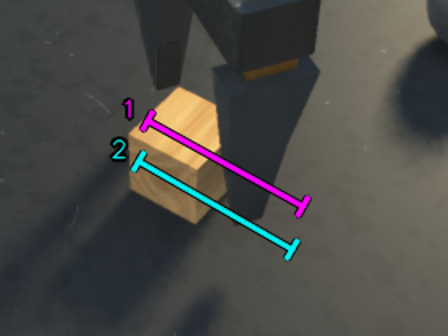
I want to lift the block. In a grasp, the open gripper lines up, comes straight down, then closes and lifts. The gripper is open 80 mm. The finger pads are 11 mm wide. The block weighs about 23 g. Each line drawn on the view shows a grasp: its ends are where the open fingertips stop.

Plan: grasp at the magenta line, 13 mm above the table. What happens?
It's held firmly, and lifts cleanly.
